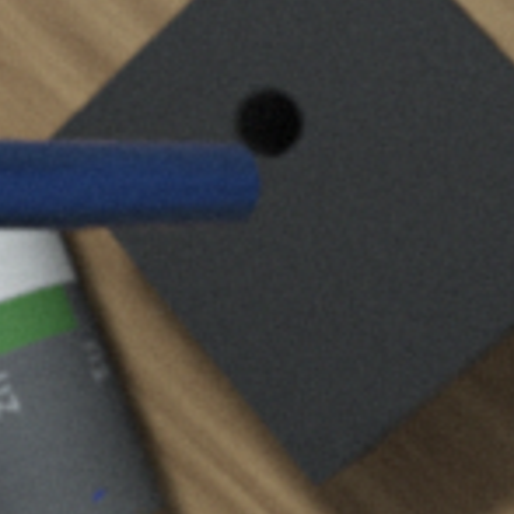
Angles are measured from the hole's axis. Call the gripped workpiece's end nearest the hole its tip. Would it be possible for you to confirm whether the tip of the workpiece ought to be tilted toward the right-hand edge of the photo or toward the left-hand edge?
It ought to be tilted toward the left-hand edge.
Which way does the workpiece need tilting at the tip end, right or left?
Left
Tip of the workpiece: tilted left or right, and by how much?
Right by 33.6°
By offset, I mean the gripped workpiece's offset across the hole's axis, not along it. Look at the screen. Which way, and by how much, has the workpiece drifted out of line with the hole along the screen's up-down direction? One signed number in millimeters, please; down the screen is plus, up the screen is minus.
+9.0 mm
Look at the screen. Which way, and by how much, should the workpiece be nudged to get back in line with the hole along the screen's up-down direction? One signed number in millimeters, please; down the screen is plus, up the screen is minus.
-9.0 mm
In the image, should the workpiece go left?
Yes
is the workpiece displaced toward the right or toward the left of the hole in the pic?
toward the right
